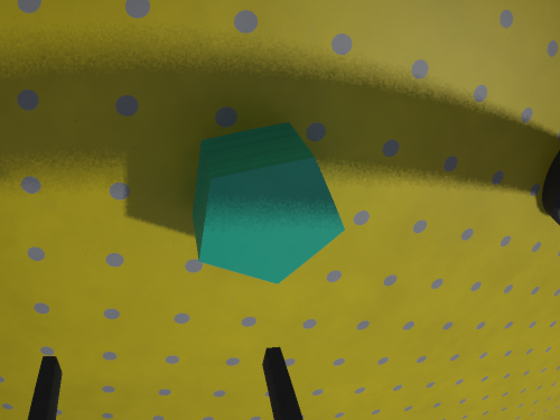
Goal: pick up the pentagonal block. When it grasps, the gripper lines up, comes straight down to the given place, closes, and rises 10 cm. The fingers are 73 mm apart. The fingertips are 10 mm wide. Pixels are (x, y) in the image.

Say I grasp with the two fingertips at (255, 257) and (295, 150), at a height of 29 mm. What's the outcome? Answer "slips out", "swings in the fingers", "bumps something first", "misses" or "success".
bumps something first
